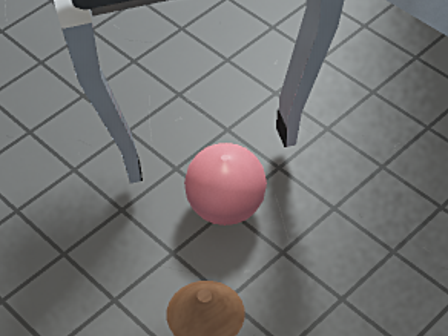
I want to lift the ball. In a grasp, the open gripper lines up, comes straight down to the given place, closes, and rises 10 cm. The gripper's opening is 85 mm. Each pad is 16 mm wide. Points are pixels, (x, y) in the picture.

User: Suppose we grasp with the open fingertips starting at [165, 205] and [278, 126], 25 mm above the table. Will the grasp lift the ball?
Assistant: Yes.
